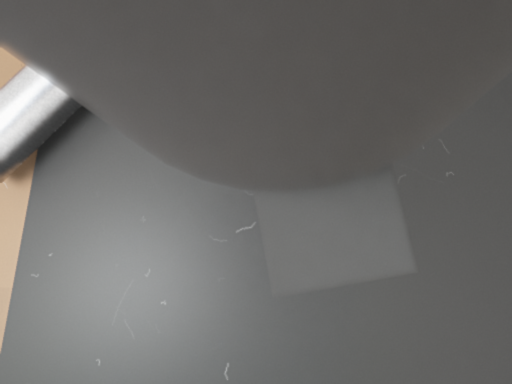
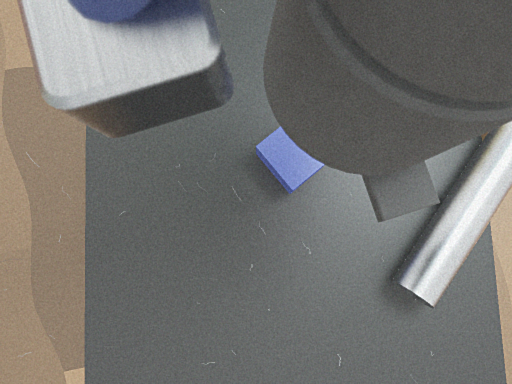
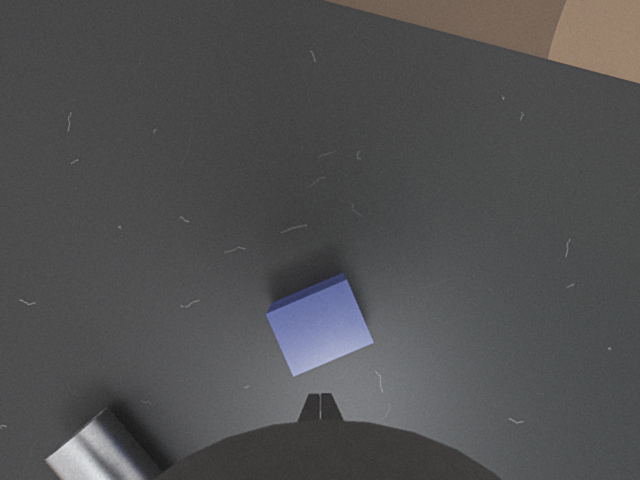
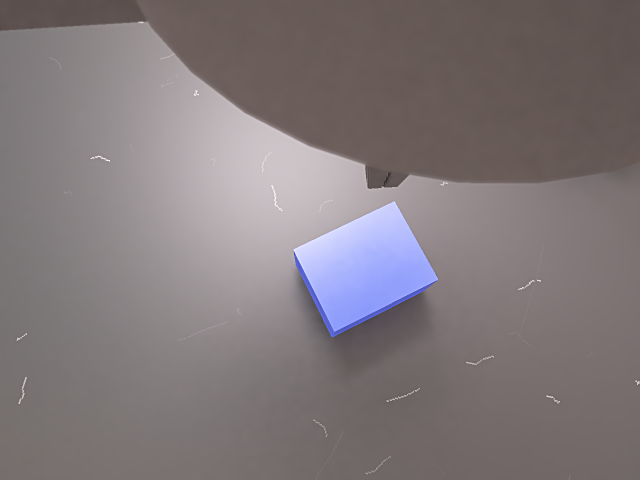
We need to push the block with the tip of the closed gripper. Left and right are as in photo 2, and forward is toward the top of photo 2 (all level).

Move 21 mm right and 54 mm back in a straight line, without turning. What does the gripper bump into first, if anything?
Nothing
